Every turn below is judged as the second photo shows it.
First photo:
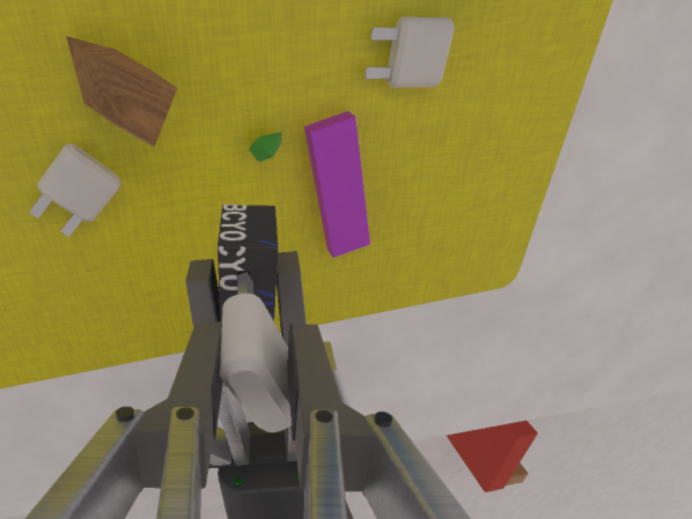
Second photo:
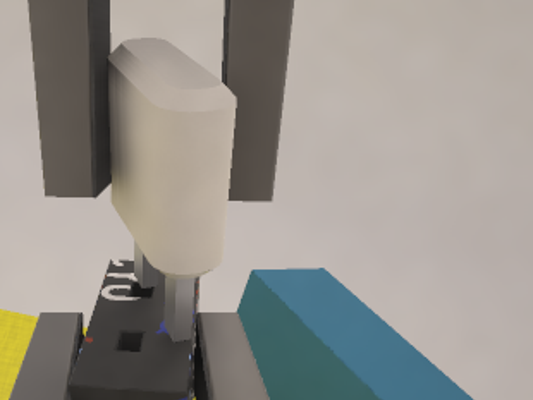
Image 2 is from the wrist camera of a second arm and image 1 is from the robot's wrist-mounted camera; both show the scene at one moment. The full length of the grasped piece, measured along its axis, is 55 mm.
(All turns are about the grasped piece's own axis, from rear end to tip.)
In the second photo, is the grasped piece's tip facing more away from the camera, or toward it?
Away
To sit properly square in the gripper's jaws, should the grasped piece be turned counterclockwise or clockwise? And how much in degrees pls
24 degrees clockwise
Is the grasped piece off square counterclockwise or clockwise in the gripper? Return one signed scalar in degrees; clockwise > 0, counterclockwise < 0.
-24
